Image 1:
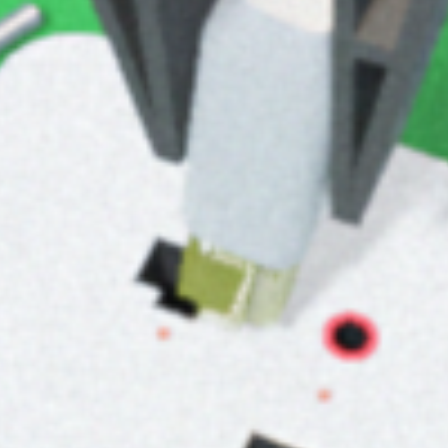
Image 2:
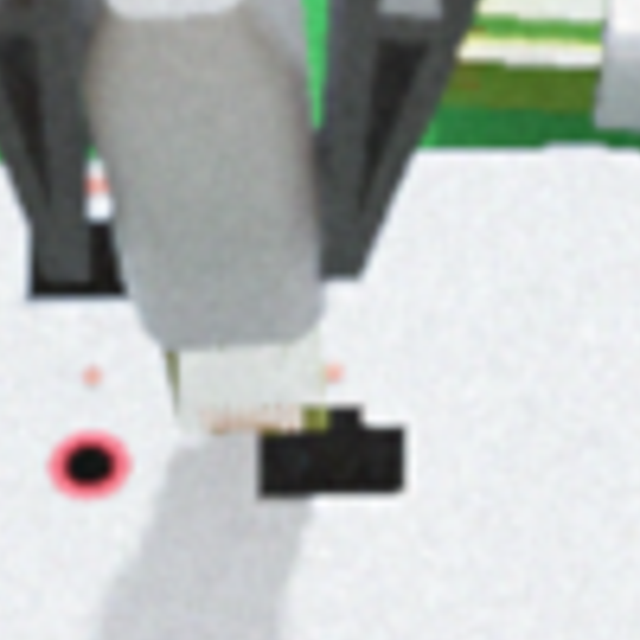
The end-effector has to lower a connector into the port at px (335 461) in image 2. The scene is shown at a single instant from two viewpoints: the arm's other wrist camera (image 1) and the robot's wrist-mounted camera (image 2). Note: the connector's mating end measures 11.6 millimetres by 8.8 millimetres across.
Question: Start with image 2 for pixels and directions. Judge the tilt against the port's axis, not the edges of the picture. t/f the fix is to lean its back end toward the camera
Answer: false
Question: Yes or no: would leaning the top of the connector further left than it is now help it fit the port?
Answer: no
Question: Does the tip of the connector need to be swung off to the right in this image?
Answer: No.
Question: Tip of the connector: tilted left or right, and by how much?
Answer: Right by 4°
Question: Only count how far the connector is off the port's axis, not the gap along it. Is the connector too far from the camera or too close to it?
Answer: Too far from the camera, by 3.0 mm.
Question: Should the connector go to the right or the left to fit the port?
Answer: It should go to the right.
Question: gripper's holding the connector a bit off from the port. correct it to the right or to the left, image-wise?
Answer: to the right
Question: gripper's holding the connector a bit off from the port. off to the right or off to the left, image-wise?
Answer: to the left
